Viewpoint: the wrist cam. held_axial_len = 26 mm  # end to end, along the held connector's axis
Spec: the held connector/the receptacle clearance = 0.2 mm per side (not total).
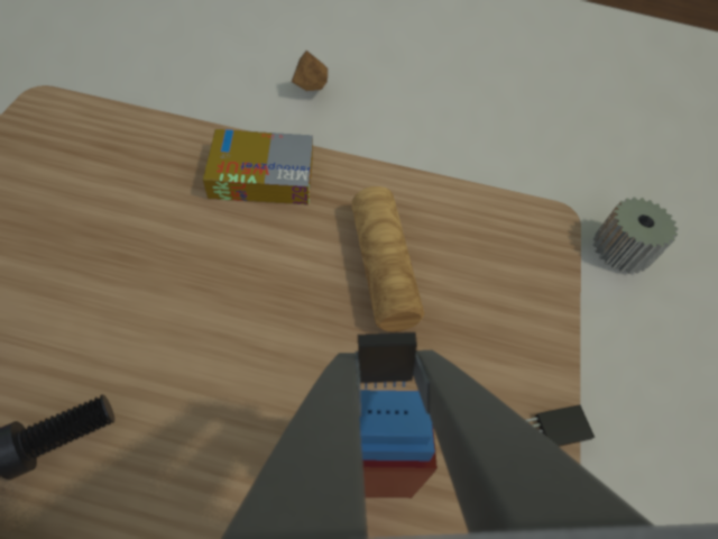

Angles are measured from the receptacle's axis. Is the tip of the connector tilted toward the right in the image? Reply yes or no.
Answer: yes

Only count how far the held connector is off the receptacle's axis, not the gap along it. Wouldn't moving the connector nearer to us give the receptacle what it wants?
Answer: Yes

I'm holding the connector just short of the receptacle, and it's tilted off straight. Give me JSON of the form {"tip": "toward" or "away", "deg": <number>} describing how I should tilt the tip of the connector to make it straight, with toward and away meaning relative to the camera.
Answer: {"tip": "toward", "deg": 2}

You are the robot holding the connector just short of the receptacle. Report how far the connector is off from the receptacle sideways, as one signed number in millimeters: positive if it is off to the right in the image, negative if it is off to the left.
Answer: -3 mm

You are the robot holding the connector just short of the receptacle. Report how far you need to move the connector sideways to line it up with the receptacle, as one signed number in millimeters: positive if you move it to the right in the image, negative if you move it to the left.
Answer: +3 mm
